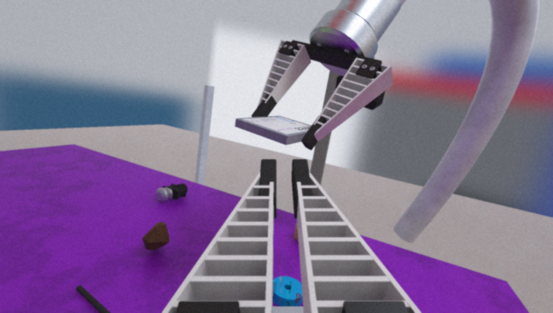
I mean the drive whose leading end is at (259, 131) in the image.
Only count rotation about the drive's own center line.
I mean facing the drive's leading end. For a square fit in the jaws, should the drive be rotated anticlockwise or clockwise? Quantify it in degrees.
Clockwise, 5°
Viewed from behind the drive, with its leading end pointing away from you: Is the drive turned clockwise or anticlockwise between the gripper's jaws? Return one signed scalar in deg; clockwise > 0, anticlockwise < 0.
+5
